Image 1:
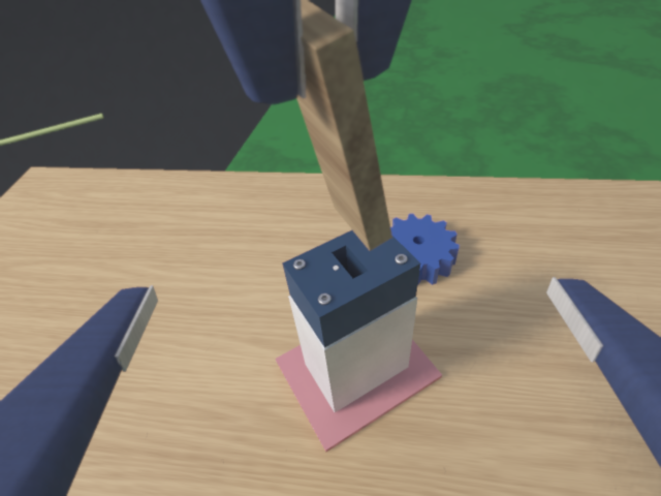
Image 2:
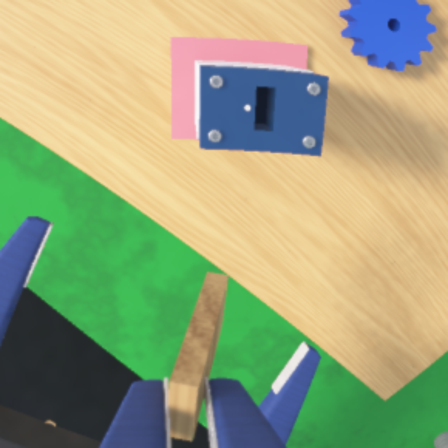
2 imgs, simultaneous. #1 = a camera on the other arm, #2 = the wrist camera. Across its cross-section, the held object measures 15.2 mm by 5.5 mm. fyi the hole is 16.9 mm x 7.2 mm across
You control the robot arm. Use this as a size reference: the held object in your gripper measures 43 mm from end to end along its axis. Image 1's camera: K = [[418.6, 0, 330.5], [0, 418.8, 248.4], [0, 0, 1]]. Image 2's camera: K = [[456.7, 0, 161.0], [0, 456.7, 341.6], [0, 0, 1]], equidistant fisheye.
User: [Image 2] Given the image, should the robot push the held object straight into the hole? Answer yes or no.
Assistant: No. Swing the held object's back end 11° to the right, pivoting on its tip. Twist it 2° anticlockwise, as seen from its back end. Shift the held object 19.6 mm to the right and 42.3 mm toward the top of the picture. Then guide it straight in.

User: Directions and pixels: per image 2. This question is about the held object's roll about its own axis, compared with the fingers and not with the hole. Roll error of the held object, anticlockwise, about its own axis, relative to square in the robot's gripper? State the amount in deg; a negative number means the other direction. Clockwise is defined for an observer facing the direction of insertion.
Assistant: -2
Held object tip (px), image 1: (362, 222)
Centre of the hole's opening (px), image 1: (349, 261)
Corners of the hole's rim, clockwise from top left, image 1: (331, 252), (345, 245), (368, 270), (352, 278)
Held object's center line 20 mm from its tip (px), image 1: (343, 152)
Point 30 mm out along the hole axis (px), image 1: (346, 206)
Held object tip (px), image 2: (215, 298)
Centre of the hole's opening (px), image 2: (264, 108)
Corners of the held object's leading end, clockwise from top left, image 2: (207, 271), (228, 274), (222, 323), (202, 319)
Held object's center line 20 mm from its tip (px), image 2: (202, 342)
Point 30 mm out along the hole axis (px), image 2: (280, 121)
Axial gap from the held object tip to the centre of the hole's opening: 66.5 mm
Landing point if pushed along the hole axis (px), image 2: (207, 211)
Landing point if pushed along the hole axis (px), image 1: (365, 367)
